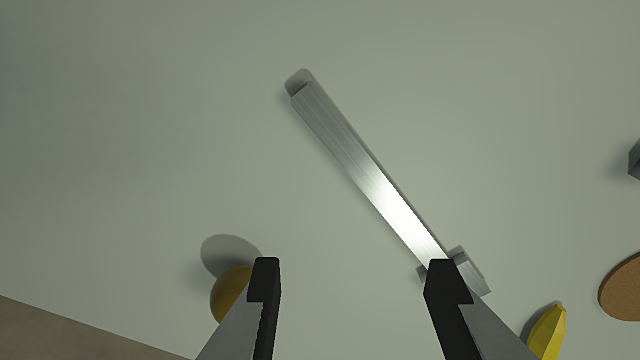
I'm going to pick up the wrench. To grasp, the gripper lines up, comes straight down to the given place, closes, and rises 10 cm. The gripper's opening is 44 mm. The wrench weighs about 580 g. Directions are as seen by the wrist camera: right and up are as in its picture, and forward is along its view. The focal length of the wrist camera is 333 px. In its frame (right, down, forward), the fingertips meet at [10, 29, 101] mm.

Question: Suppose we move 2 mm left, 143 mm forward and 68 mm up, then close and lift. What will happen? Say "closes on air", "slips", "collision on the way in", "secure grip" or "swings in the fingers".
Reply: swings in the fingers
